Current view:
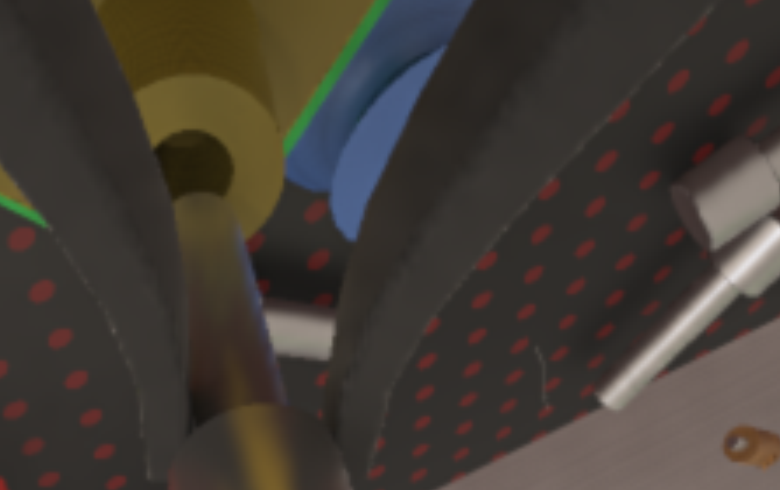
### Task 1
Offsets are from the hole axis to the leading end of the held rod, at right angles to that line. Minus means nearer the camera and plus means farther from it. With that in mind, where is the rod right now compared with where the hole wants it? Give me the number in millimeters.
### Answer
+4.4 mm

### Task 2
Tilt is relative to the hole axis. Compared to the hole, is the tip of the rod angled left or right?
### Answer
Left.

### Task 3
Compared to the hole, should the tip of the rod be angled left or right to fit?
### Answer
Right.
